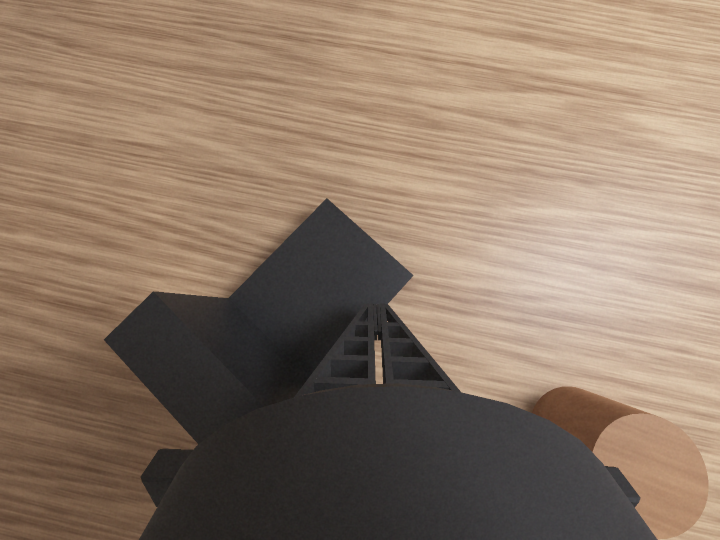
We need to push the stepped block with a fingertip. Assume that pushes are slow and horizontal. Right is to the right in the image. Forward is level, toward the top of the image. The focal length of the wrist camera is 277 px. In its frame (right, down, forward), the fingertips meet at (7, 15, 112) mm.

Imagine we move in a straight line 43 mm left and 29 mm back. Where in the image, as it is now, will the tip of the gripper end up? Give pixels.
(267, 382)

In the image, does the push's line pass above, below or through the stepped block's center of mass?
Below it

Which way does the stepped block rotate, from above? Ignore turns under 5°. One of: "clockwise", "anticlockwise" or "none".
clockwise
